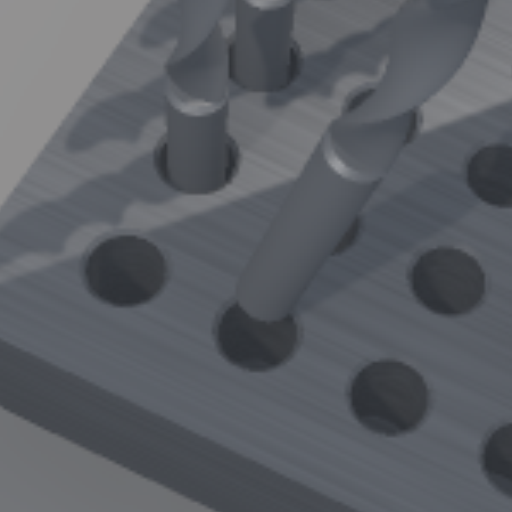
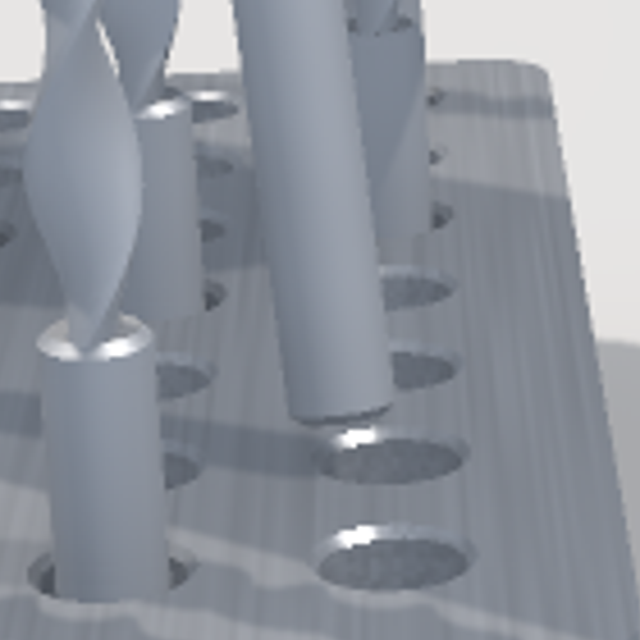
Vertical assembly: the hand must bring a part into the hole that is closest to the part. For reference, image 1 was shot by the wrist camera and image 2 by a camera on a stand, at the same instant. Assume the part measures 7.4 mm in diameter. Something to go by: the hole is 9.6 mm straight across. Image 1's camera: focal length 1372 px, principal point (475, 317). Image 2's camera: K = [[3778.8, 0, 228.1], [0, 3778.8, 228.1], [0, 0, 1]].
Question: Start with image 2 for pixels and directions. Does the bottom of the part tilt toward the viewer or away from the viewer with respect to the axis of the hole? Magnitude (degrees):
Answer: toward, 12 deg
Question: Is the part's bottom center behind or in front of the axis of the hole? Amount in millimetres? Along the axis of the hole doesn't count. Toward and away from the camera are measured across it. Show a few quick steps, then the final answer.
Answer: Image 2: bottom at (343, 417), hole at (390, 455)
Image 1: bottom at (264, 296), hole at (258, 330)
Let g be the gap along the axis, d the offset away from image 2's camera, and s the offset to the right in image 2
s ≈ -3.1 mm
In image 2 it looks 2.7 mm out along the axis: 0.93 g + 0.36 d = 2.7
In image 1 it looks 0.4 mm across the axis (right is positive): 0.93 d - 0.37 s = 0.4
Solving: g = 3.2 mm, d = -0.8 mm
=> in front, 0.8 mm
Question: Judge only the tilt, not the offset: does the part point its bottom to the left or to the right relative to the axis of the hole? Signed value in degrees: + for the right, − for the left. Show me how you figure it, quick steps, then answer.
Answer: Bottom at (343, 417)
20 mm back along its center line: (303, 124)
If it were straight, that would be at (328, 132)
The difference has a component of 24.6 px to the left
At about 15.09 px/mm, that's 24.6 / 15.09 = 1.6 mm
Its tail end leans asin(1.6 / 20) = 5° that way, so its bottom points to the right
=> 5
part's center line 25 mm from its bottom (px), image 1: (326, 199)
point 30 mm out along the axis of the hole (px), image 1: (269, 209)
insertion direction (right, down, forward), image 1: [-0.18, 0.42, 0.89]
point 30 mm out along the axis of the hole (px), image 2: (369, 27)
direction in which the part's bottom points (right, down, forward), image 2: [0.14, 0.99, 0.10]
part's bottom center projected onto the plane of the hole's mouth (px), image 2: (346, 461)
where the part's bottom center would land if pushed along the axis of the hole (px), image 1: (263, 307)
